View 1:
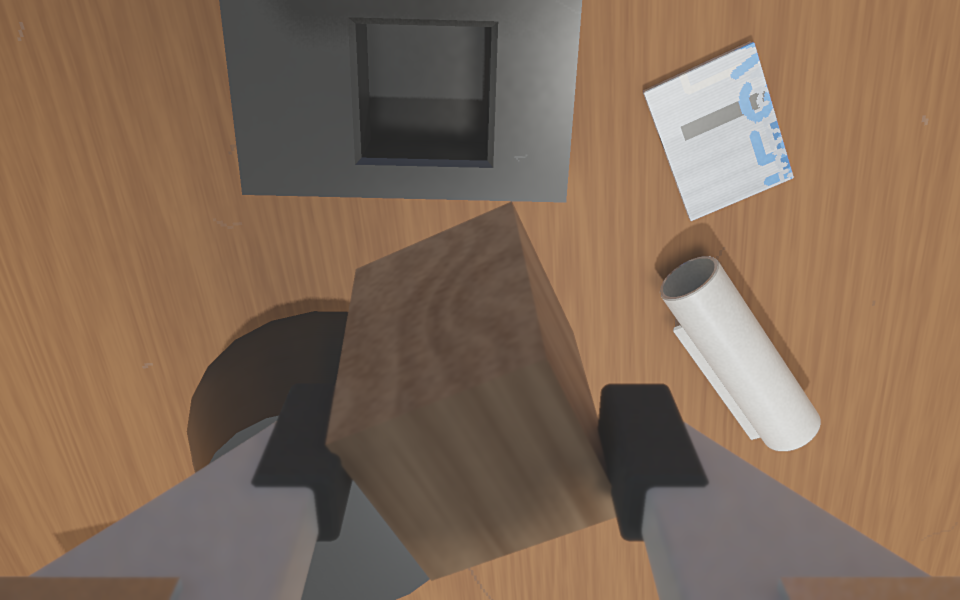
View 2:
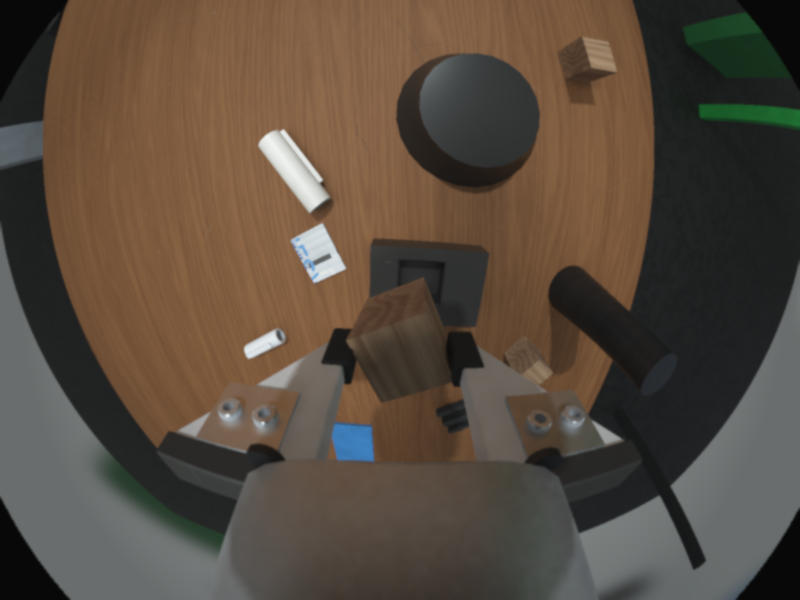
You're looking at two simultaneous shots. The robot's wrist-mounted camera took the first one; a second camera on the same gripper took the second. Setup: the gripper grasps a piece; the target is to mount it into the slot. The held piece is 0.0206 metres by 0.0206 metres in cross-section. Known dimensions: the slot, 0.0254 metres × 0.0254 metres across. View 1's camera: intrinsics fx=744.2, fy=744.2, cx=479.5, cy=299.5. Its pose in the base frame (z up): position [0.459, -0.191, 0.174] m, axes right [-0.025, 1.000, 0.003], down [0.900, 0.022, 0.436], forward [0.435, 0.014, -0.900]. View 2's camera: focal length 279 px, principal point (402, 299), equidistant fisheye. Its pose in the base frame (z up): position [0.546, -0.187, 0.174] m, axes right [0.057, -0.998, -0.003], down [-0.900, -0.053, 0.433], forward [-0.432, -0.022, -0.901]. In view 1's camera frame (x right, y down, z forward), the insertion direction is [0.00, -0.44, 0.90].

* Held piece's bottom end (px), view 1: (468, 301)
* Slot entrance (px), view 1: (423, 95)
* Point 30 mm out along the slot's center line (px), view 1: (411, 132)
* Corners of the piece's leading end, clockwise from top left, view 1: (355, 269), (511, 201), (573, 332), (431, 388)
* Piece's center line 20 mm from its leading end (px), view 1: (476, 405)
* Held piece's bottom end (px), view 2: (406, 314)
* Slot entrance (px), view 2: (420, 283)
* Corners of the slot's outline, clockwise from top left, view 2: (399, 261), (445, 263), (440, 304), (397, 302)
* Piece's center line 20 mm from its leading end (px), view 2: (403, 342)
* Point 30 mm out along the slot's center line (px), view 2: (424, 307)
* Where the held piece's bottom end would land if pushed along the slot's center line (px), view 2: (405, 259)
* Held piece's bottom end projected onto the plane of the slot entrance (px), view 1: (471, 165)
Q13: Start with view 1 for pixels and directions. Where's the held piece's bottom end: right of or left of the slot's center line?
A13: Right
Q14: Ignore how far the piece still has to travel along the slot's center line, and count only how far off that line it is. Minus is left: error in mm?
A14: 9.2 mm
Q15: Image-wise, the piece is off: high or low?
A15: Low
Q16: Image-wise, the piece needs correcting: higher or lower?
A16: Higher
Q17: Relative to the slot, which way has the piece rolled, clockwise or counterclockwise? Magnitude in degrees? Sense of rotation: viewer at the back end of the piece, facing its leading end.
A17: 26 degrees counterclockwise
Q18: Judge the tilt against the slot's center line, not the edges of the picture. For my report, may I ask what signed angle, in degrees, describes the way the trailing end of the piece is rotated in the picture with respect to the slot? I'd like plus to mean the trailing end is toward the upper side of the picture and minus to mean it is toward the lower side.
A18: -6°
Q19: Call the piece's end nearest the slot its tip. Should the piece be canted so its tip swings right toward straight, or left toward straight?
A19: Right
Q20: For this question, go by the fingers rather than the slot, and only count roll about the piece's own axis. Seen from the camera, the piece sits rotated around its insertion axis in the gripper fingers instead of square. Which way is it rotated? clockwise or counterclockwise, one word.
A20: counterclockwise
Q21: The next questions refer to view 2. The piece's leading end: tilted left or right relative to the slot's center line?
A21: Right
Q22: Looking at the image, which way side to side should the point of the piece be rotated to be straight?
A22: Left
